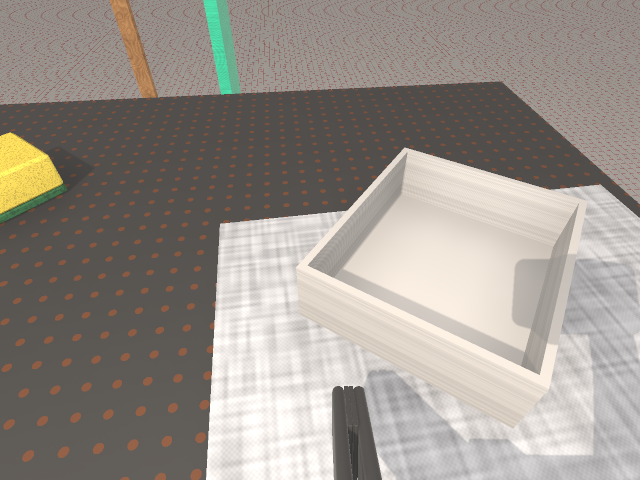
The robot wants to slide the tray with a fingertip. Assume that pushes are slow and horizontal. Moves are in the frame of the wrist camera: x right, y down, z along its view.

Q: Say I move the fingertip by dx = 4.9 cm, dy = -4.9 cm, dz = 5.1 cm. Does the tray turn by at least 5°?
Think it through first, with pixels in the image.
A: The push goes from (348, 410) to (433, 275).
In the image, it goes mostly up.
The center of mass is at (444, 263). Projected to the push's height, it's at (448, 249).
The push's line passes through the center of mass.
Pushing up, through the center of mass, slides it with almost no turn.
Answer: No.

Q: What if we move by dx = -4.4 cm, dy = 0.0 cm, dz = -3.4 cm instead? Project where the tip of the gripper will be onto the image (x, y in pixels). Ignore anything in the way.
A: (213, 459)

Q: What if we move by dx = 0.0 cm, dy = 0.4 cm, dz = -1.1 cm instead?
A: (350, 435)

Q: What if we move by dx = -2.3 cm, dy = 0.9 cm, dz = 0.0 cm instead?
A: (290, 433)

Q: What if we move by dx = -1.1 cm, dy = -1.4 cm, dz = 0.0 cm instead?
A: (320, 375)

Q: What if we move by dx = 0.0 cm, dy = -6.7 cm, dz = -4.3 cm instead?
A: (359, 246)

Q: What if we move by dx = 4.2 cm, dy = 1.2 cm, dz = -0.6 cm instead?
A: (457, 449)
